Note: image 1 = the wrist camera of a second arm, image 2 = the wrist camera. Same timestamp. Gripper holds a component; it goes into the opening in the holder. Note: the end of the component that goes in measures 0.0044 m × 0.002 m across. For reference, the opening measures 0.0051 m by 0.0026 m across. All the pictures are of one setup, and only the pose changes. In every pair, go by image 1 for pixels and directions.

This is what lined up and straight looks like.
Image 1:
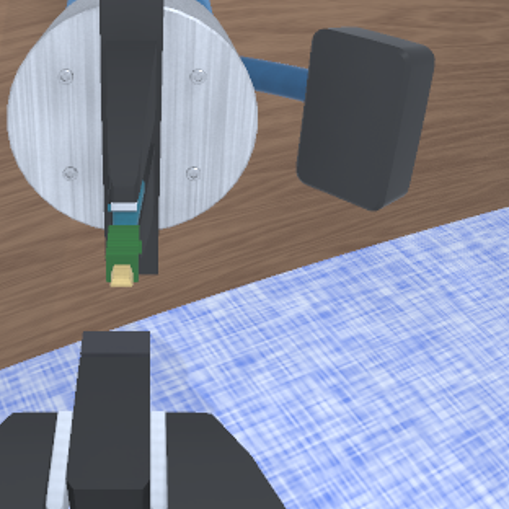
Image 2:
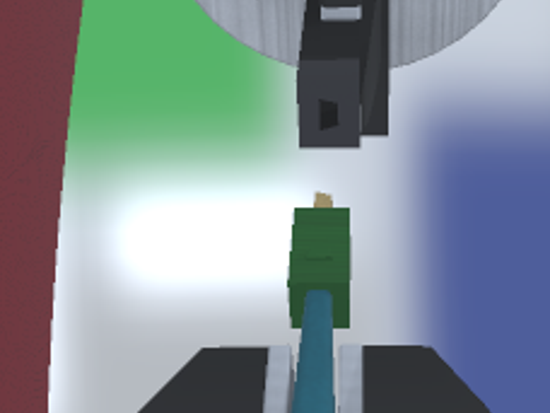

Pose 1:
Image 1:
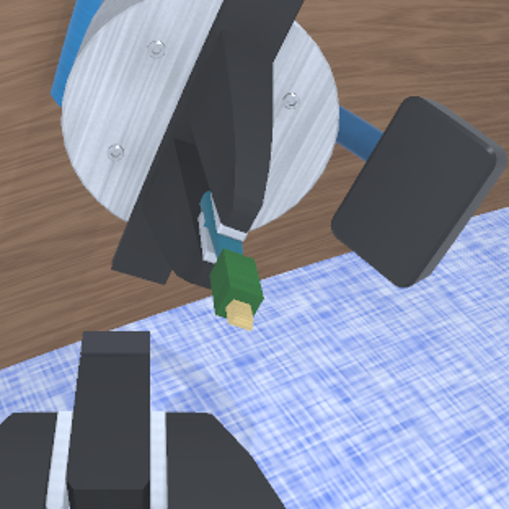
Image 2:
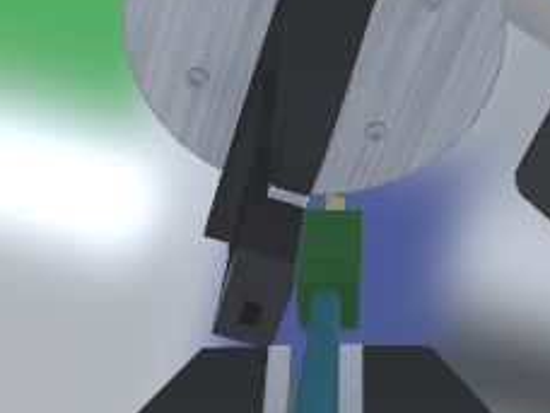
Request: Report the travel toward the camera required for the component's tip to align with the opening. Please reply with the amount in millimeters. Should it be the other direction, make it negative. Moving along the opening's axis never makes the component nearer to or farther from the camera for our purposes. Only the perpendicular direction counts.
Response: -4
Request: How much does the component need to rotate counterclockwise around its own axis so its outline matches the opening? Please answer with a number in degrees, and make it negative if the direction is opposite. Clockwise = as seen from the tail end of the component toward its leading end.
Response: -19.8
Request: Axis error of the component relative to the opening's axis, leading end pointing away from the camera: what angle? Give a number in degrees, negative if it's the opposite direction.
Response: 0.1
